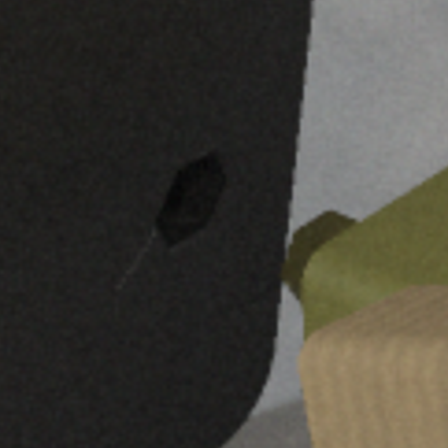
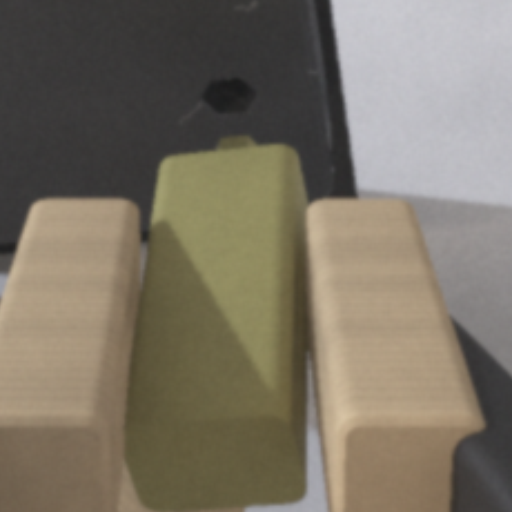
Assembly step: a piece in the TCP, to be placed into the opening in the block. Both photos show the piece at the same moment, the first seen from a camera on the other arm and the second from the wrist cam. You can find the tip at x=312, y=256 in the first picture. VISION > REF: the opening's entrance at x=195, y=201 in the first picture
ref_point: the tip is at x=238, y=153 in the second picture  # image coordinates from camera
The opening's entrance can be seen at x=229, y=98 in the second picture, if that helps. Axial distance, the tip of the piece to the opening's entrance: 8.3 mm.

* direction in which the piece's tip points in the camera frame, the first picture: [-0.66, -0.34, 0.68]
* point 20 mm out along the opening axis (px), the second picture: x=228, y=241
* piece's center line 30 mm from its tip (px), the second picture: x=220, y=376
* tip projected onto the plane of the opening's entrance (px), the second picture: x=238, y=98
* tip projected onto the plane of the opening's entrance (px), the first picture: x=206, y=197
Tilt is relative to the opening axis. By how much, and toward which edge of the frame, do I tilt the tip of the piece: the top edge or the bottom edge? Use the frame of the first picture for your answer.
5° toward the top edge
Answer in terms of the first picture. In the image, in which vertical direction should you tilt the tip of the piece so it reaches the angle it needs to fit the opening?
Up
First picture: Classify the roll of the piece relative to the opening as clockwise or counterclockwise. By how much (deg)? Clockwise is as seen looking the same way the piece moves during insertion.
counterclockwise, 3°
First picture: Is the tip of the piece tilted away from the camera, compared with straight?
Yes
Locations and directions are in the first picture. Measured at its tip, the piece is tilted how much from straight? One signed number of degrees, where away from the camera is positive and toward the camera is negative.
+7°
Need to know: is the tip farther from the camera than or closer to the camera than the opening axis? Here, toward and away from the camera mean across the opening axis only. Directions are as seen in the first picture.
farther
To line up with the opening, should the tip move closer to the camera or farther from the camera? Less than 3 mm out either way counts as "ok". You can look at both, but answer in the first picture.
ok
